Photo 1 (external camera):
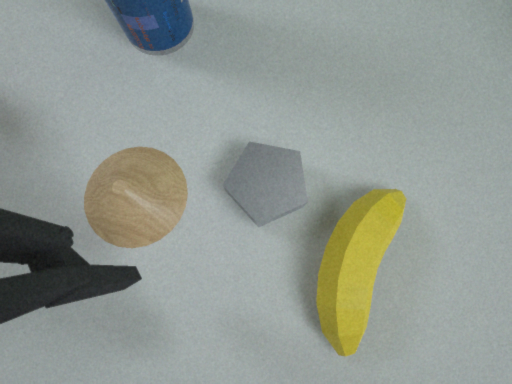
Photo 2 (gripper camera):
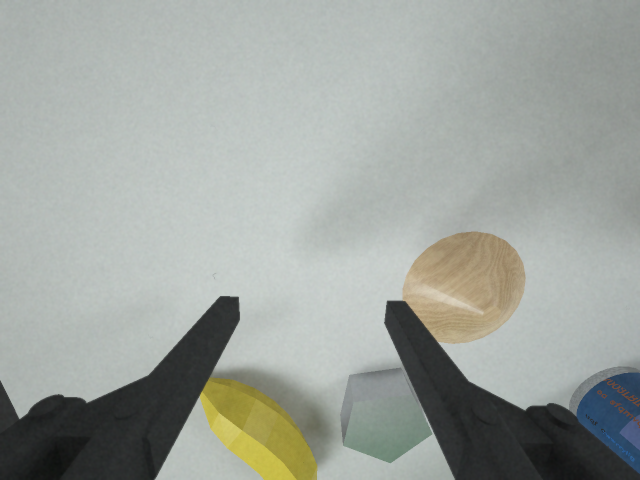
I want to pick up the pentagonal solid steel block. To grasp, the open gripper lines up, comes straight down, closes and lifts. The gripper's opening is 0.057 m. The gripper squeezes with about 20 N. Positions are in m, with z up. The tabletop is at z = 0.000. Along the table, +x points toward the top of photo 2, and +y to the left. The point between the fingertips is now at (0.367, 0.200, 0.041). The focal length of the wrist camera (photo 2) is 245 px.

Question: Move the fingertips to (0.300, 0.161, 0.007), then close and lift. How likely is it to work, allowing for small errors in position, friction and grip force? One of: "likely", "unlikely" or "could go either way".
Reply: likely

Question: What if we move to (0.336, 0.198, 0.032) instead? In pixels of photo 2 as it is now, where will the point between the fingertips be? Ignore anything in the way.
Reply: (317, 362)

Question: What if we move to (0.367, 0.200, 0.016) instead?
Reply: (313, 283)
